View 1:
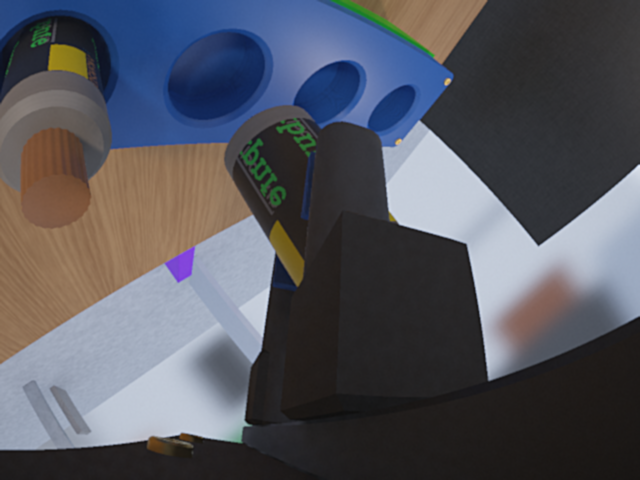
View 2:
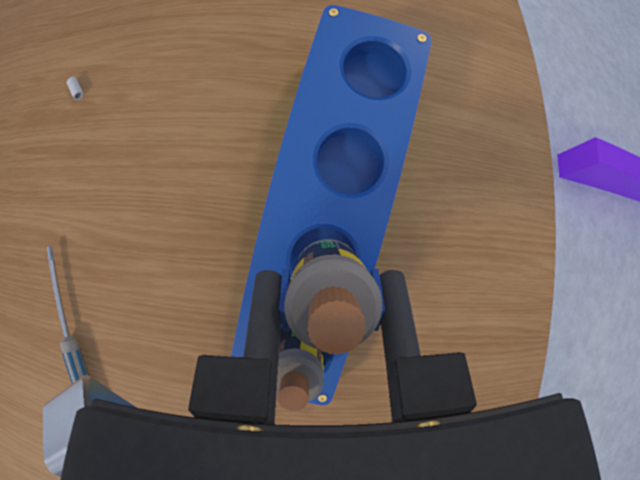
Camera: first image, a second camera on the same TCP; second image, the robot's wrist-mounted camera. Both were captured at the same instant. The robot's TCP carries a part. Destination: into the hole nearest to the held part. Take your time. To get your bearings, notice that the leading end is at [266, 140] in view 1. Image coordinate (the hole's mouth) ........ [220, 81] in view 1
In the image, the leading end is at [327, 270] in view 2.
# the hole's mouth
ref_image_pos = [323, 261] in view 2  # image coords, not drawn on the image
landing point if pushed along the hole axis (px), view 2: [325, 258]
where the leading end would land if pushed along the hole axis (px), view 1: [225, 83]
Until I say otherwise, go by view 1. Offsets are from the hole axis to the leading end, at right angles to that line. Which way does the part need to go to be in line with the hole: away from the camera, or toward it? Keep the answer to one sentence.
It needs to go toward the camera.
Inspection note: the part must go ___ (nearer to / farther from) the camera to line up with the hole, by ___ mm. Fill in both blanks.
Nearer to, 2 mm
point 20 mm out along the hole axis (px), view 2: [324, 270]
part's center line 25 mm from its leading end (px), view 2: [330, 287]
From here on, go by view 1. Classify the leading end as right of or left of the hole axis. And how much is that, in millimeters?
1 mm right
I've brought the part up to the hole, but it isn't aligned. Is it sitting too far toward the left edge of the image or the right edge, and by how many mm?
The right edge, 1 mm
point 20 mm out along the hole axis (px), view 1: [247, 119]
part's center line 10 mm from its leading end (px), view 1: [284, 166]
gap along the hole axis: 28 mm
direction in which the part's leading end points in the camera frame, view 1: [-0.54, -0.78, 0.32]
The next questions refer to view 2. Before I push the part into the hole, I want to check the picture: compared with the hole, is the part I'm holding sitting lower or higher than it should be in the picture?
higher
